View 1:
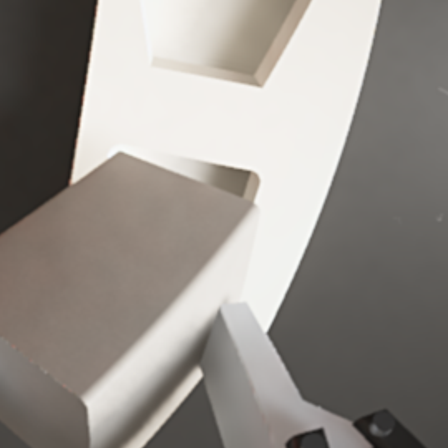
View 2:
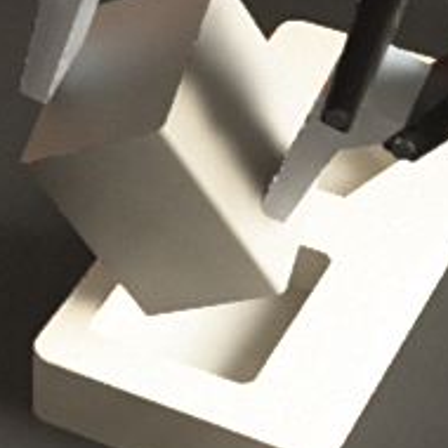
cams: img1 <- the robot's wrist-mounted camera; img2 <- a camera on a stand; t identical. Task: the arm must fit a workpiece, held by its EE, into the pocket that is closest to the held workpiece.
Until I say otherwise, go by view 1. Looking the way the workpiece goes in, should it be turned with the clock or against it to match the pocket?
With it
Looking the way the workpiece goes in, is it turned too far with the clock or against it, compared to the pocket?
Against it
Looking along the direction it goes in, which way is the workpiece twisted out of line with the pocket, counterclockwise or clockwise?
It's twisted 7° counterclockwise out of line.
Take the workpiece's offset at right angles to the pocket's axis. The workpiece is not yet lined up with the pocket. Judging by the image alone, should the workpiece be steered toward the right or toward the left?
Toward the left
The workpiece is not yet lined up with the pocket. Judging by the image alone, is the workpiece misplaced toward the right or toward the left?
Toward the right
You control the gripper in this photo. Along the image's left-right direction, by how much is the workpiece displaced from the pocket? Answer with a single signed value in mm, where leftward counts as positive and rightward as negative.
-3.2 mm
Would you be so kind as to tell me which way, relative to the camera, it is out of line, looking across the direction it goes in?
Toward the camera
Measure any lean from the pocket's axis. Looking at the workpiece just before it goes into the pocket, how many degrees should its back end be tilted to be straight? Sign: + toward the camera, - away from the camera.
+10°
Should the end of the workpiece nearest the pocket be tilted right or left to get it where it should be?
left
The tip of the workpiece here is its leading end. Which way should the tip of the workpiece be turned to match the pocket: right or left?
Left
